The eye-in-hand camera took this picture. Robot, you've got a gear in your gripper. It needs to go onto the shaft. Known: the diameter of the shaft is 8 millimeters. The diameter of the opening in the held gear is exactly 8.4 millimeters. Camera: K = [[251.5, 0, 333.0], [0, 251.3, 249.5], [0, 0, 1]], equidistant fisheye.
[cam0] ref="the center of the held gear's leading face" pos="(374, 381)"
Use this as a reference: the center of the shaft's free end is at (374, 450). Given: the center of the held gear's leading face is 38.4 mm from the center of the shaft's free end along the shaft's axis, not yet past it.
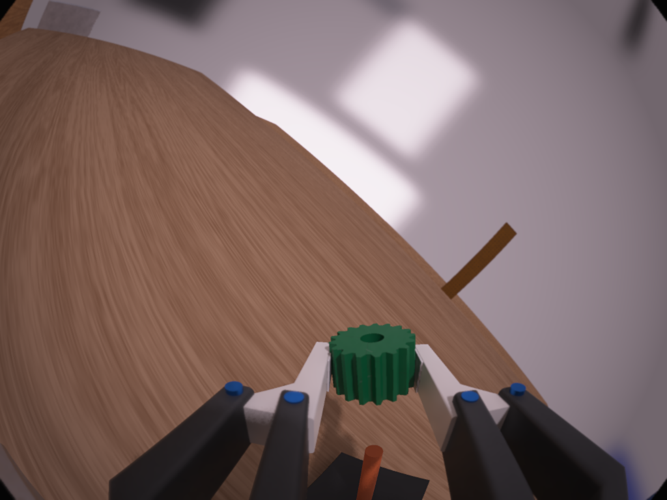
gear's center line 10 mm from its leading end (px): (373, 358)
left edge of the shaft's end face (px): (365, 449)
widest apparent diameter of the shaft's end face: 18 px
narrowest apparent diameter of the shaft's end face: 12 px
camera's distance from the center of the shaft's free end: 12.2 cm
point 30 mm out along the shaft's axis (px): (382, 400)
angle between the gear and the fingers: 90.5°
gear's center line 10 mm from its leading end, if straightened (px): (376, 358)
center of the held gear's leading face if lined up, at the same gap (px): (385, 383)
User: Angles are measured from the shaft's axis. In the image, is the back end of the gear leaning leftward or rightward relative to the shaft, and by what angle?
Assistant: Leftward, 6.8°
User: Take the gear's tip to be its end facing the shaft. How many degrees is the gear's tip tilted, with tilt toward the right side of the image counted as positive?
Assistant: 6.8°
